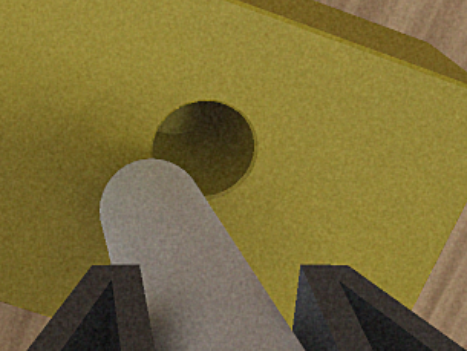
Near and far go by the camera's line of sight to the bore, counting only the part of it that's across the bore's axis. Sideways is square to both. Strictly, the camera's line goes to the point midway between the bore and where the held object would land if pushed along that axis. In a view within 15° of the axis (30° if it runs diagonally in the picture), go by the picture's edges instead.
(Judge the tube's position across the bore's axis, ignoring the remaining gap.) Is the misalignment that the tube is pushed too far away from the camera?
Yes

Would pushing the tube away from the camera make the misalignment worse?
Yes

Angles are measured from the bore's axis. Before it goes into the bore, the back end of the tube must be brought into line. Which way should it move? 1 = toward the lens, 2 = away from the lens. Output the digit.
2

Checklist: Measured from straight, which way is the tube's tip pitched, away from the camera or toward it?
The tip is pitched 14° away from the camera.

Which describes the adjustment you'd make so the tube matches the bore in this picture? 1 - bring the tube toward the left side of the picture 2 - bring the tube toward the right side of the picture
2

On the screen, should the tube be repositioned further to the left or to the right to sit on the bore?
It should be repositioned further to the right.
